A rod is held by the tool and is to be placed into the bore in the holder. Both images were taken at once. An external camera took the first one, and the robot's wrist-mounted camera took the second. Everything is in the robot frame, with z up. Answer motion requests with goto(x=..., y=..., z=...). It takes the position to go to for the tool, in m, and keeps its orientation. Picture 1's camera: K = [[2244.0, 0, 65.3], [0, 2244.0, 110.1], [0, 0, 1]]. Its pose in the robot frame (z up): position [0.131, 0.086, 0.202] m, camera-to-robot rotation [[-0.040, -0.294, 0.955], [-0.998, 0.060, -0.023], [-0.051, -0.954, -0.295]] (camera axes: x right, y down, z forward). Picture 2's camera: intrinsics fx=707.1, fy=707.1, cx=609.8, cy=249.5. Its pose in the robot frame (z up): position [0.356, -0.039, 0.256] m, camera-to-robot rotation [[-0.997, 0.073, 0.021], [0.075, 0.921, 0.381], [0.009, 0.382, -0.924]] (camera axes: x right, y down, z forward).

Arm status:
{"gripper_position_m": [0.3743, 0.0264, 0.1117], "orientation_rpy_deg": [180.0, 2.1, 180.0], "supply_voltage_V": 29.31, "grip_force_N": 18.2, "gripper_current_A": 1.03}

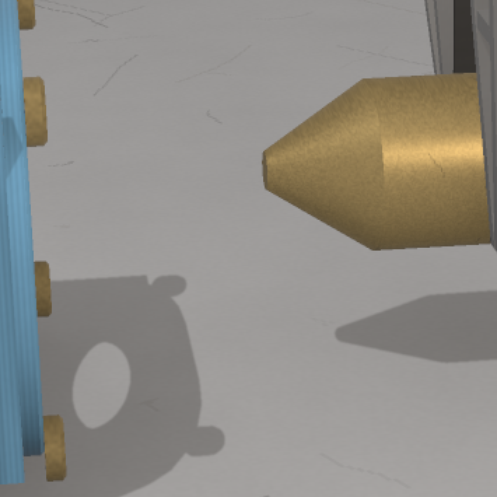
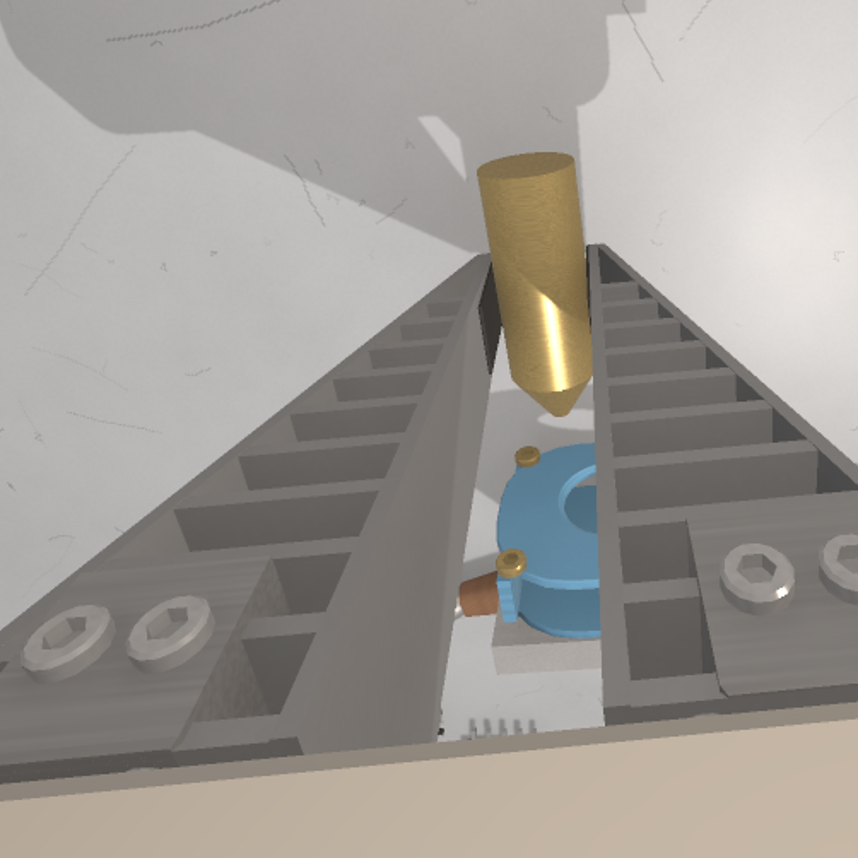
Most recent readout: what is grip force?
18.2 N
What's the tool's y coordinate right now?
0.0264 m
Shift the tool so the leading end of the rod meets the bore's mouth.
goto(x=0.3651, y=0.0536, z=0.1101)
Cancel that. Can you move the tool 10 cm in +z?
goto(x=0.3743, y=0.0264, z=0.2117)
